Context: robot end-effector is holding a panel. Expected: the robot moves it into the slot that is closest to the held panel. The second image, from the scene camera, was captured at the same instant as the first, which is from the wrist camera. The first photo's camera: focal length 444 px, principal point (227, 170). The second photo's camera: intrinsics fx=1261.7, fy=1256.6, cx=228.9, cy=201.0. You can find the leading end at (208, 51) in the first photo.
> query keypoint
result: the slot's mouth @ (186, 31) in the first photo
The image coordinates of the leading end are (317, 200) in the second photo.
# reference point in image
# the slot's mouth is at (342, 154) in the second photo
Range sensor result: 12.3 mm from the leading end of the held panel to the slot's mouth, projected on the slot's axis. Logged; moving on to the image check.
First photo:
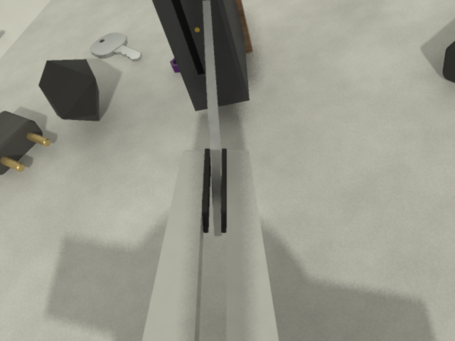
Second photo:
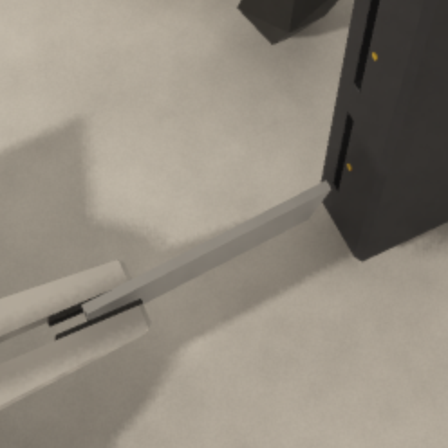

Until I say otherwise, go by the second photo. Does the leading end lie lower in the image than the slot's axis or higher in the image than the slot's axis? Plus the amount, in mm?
lower, 9.2 mm

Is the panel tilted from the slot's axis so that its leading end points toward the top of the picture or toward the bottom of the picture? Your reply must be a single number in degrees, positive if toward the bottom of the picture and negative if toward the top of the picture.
-3

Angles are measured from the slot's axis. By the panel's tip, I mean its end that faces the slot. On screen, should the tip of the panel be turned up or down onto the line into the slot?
down

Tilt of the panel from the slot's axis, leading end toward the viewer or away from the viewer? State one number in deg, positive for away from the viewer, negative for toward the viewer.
-2

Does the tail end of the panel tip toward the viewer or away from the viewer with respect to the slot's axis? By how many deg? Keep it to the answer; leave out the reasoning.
away, 2°

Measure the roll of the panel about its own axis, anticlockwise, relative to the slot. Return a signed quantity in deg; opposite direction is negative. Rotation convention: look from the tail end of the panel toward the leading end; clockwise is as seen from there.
-14
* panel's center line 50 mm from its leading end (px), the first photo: (213, 143)
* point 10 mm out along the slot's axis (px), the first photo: (185, 45)
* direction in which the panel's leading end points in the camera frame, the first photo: [-0.06, -0.78, 0.63]
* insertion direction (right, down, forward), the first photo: [-0.02, -0.75, 0.66]
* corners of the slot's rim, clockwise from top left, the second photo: (347, 111), (353, 120), (337, 192), (332, 183)
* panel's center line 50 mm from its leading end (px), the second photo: (158, 281)
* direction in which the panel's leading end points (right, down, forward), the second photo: [0.88, -0.45, 0.16]
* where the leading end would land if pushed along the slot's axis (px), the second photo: (355, 183)
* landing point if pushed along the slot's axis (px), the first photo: (208, 34)
